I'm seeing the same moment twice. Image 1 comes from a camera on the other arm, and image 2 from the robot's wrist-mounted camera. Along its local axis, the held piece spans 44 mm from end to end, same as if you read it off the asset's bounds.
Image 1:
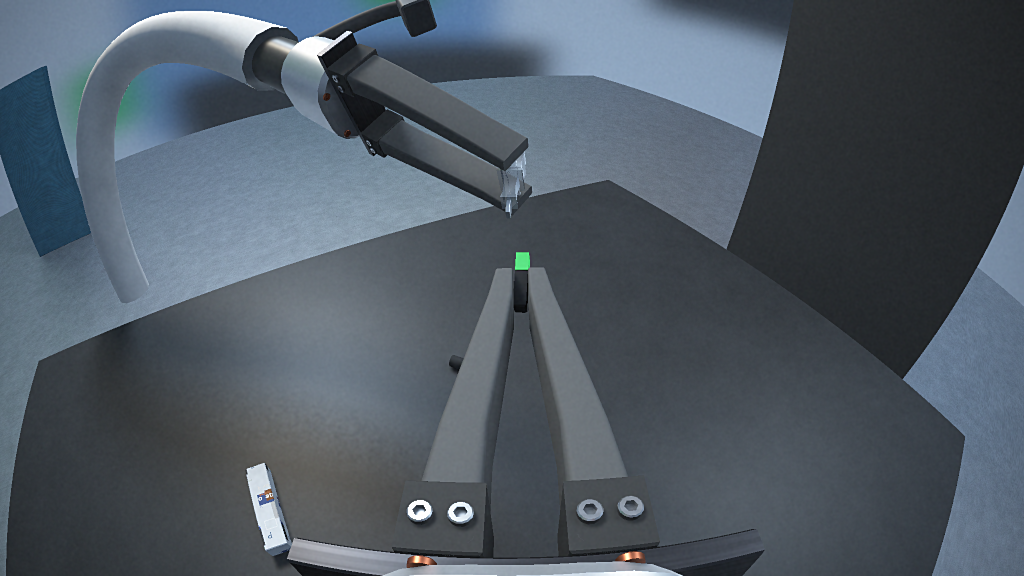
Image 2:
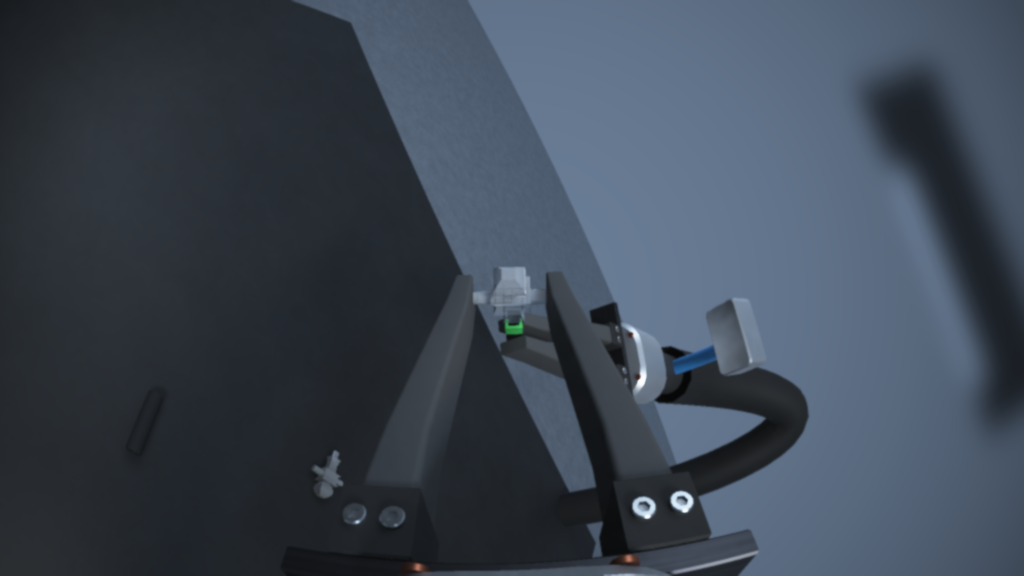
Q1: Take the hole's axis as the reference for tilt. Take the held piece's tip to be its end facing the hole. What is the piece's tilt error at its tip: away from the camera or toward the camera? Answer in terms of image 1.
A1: The tip is off by 3° toward the camera.
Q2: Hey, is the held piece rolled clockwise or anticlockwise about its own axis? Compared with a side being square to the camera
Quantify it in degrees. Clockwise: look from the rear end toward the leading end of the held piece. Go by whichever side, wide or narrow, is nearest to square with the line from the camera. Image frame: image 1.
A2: Unclear from this view: probably between 25° clockwise and 15° anticlockwise. I'd look again from closer, or from another side.
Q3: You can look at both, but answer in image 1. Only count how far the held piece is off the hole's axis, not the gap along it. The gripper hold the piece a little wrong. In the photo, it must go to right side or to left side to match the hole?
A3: Right side
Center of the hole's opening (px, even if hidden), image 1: (523, 257)
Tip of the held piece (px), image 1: (508, 215)
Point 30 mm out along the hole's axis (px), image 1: (526, 199)
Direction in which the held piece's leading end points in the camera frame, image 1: [-0.07, 0.91, -0.41]
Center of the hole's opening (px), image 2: (513, 323)
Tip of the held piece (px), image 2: (514, 321)
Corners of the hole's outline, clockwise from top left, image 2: (508, 321), (519, 321), (519, 325), (508, 325)
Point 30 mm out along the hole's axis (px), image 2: (513, 297)
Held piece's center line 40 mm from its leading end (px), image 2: (508, 278)
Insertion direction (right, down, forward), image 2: [0.01, 0.46, 0.89]
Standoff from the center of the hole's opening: 20.9 mm
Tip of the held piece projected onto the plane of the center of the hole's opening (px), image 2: (515, 337)
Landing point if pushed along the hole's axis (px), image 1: (504, 256)
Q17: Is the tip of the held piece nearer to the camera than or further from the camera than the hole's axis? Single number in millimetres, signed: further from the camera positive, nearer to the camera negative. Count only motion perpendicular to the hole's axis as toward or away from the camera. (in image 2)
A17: -8.0
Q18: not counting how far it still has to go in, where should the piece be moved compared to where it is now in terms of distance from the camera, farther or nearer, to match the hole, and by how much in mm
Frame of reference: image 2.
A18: farther, 8.0 mm
